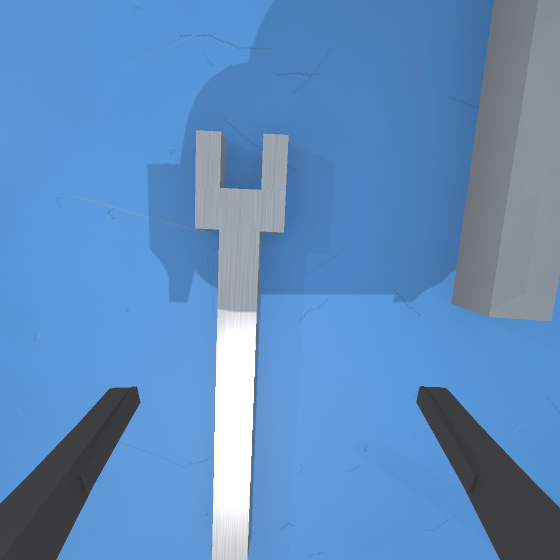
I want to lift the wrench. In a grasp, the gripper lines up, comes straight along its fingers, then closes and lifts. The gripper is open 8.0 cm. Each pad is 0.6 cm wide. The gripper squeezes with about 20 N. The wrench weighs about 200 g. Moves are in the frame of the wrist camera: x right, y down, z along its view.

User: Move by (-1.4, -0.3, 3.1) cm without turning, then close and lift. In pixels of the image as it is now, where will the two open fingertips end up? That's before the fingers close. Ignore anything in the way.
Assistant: (139, 355) and (345, 355)

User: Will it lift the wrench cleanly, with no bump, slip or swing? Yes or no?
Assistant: Yes

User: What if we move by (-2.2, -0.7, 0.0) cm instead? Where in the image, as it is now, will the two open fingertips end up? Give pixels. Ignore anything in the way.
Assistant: (61, 368) and (339, 368)
